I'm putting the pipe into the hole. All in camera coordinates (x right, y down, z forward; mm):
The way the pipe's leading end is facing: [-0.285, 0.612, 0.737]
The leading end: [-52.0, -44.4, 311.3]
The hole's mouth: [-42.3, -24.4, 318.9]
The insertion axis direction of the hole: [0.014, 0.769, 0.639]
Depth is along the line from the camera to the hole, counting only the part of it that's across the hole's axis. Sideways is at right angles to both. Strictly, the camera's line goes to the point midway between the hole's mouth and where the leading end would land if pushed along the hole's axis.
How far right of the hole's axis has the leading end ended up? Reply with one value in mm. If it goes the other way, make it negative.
-8.0

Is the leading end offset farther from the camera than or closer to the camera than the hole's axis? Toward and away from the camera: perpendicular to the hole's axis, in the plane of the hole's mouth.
Farther

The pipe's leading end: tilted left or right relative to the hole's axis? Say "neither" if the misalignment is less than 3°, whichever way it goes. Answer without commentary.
Left

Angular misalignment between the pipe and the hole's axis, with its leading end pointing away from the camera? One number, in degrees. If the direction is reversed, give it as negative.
14
